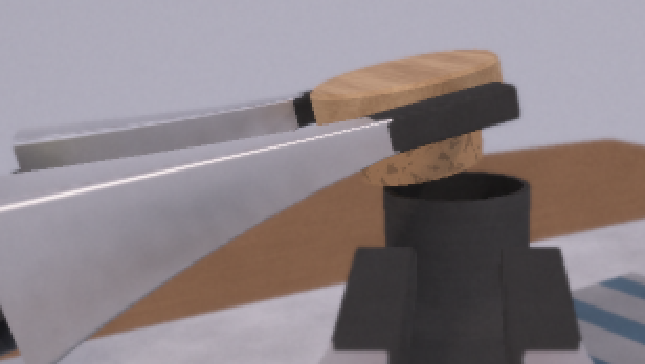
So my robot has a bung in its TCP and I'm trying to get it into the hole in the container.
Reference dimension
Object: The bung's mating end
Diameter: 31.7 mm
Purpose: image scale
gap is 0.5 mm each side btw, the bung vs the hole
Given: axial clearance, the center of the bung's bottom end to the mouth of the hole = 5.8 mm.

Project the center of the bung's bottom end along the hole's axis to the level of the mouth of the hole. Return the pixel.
[423, 188]

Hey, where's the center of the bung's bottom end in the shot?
[422, 164]

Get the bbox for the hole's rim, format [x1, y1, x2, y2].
[389, 172, 523, 200]

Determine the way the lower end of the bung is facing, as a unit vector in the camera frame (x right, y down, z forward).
[0.17, 0.90, 0.41]

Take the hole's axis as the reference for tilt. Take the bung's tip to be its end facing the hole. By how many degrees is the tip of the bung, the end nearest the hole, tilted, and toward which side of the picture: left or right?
9.6° to the right

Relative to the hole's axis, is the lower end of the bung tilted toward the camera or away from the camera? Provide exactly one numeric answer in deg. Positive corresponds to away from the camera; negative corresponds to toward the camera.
4.9

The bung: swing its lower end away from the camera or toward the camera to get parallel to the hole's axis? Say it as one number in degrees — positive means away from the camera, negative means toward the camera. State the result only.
-4.9

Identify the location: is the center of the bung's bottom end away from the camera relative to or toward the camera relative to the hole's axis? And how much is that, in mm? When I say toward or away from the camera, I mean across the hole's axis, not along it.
Hard to tell from this view: somewhere between 8.0 mm toward and 3.0 mm away. I'd look again from closer, or from another side.

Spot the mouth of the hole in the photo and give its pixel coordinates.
[456, 185]
